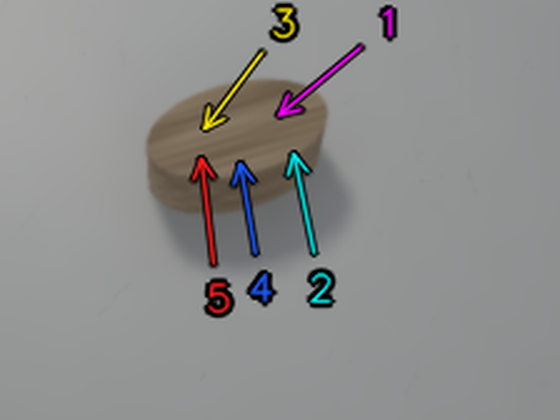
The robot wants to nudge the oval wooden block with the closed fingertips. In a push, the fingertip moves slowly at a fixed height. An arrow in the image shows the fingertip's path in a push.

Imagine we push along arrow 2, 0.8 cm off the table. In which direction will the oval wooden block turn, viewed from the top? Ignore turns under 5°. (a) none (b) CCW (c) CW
b
